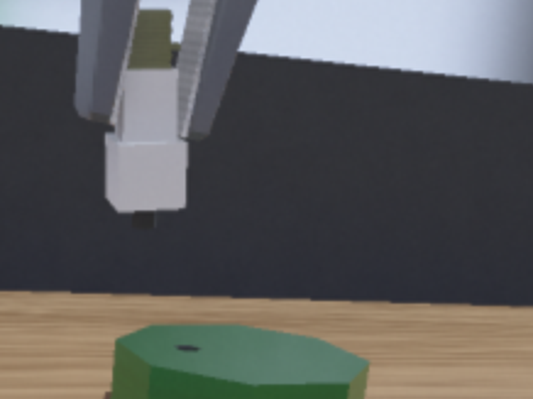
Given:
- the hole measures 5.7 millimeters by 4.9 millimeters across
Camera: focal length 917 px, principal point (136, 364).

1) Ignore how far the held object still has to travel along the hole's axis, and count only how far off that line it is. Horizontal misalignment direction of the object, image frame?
left
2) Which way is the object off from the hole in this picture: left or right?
left
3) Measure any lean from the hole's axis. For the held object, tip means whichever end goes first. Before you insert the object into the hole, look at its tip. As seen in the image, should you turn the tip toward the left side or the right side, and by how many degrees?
The left side, 3 degrees
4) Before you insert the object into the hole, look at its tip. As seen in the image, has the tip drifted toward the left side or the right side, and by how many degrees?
The right side, 3 degrees
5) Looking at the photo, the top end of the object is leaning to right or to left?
left
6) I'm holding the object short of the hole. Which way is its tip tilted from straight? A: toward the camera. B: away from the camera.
B
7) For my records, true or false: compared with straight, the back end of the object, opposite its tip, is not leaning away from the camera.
True
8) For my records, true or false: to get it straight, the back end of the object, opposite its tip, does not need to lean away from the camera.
False
